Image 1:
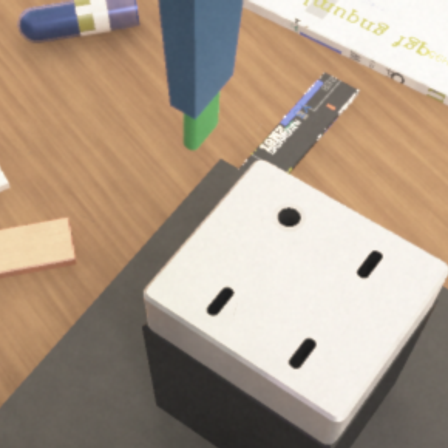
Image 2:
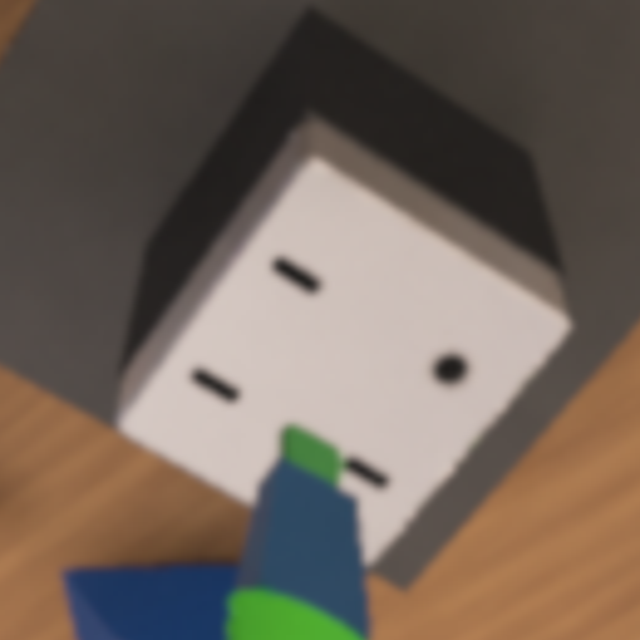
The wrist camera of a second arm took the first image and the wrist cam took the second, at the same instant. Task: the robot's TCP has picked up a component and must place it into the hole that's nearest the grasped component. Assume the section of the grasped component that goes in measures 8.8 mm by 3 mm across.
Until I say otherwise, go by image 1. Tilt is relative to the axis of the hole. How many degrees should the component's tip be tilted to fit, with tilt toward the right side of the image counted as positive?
2°

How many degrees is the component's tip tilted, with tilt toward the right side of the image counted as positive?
-2°

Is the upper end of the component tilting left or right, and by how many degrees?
Right, 2 degrees

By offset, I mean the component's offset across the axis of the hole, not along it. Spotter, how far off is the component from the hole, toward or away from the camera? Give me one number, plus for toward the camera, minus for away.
-2.7 mm

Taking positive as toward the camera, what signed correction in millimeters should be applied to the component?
+2.7 mm

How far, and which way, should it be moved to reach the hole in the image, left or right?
3.8 mm right
